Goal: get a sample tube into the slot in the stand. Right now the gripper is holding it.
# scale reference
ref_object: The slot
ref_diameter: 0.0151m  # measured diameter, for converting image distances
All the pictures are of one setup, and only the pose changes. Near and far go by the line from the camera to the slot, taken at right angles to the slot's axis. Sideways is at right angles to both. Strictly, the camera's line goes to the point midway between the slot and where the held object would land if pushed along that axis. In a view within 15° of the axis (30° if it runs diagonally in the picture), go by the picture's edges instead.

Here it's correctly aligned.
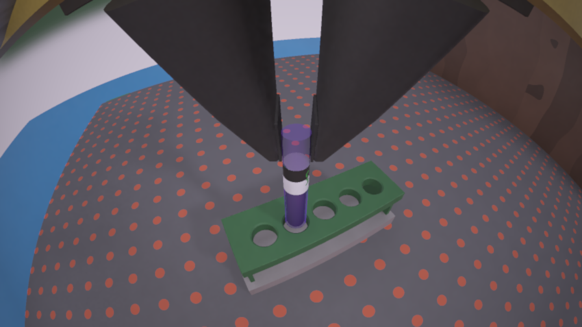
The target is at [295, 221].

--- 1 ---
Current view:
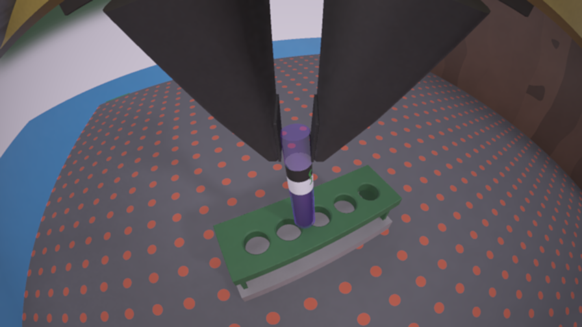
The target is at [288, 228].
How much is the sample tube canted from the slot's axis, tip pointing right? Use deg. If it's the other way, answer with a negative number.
5
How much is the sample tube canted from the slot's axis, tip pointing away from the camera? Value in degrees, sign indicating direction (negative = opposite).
0
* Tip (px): [304, 220]

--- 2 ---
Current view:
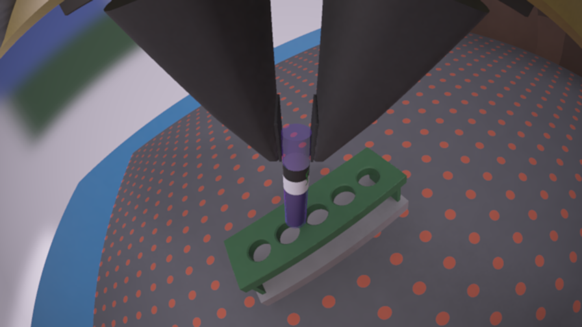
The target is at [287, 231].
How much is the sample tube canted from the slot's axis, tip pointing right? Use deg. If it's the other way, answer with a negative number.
-18
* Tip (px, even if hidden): [295, 220]

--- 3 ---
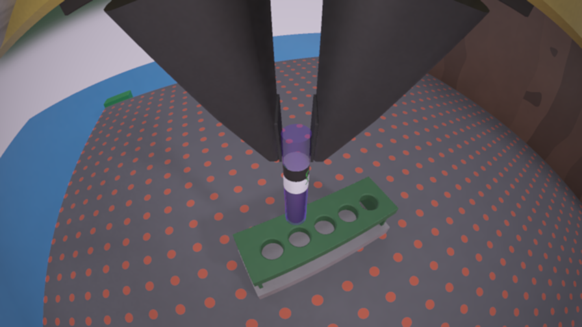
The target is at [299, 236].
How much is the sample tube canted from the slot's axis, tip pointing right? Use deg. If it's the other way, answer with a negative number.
0
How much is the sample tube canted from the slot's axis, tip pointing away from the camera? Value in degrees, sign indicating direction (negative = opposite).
1
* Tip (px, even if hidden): [295, 217]

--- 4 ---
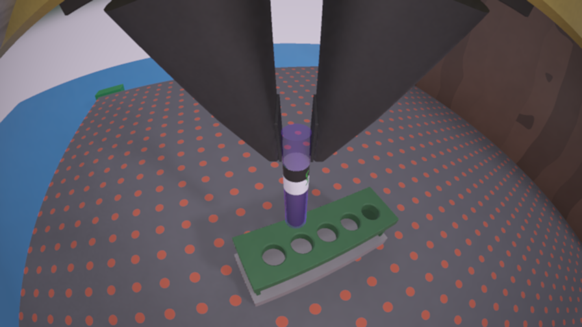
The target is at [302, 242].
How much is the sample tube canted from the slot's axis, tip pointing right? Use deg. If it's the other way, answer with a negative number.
5
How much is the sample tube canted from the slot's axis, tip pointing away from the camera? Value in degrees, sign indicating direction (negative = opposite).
2
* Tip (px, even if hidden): [295, 220]

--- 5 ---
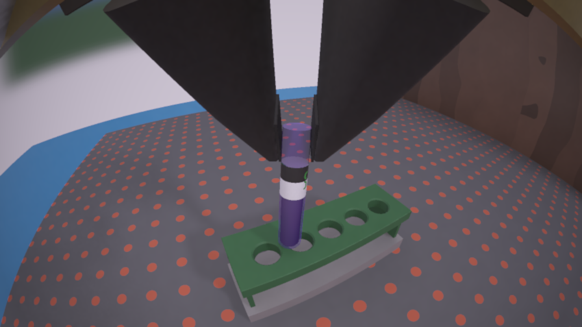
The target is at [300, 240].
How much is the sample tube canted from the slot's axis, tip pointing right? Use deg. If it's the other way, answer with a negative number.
-4
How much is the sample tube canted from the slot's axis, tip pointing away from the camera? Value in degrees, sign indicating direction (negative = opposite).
-5
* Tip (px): [289, 241]
